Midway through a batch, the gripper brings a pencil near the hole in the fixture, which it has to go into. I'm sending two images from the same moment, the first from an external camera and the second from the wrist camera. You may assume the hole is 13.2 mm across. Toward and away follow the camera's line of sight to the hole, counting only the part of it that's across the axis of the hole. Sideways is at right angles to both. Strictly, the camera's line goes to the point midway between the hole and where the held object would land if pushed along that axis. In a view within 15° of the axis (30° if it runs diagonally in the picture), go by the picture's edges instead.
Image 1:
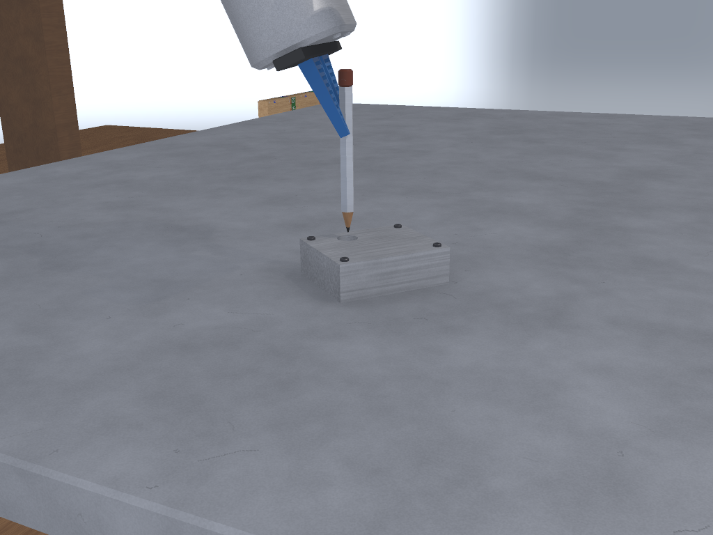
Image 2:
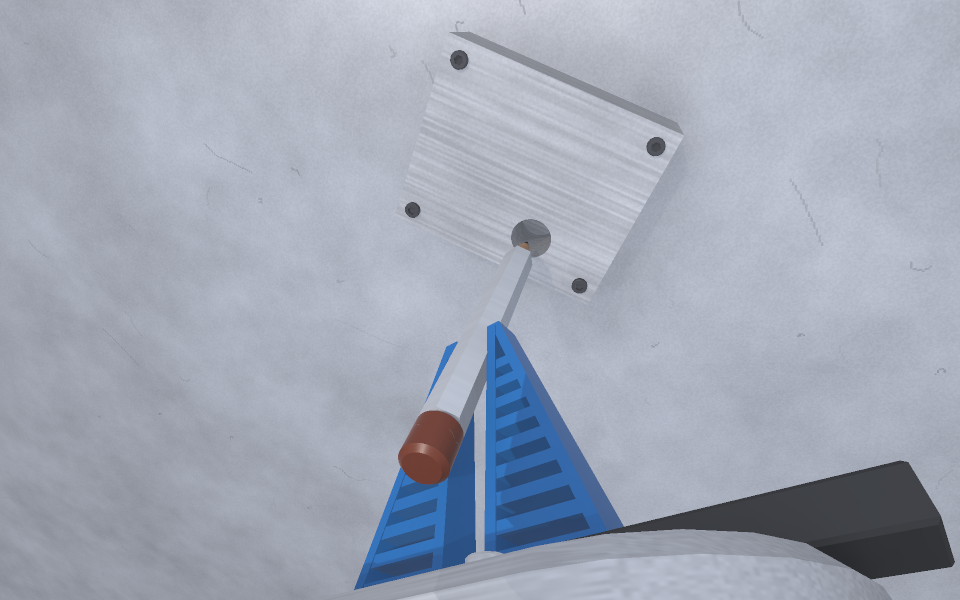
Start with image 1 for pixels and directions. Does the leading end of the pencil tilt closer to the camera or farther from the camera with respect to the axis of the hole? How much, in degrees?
0 degrees
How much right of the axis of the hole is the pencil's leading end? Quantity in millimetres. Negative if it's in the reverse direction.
+0.4
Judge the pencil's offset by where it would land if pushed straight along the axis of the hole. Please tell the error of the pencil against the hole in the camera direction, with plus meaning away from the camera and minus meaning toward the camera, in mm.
+0.6 mm
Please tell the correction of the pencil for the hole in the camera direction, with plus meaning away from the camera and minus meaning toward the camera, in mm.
-0.6 mm
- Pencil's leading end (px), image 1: (348, 232)
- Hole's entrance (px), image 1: (347, 238)
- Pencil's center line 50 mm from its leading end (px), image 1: (346, 151)
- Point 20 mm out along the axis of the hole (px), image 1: (346, 206)
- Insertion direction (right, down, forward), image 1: [0.01, 0.95, 0.31]
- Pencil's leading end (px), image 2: (526, 242)
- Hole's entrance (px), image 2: (530, 238)
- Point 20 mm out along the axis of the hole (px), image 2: (520, 262)
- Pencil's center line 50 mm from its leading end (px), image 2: (491, 318)
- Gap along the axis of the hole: 3.7 mm
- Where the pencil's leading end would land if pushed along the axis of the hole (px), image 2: (528, 238)
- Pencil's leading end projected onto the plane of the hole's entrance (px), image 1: (348, 237)
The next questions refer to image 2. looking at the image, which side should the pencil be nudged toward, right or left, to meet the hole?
right
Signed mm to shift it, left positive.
-0.7 mm
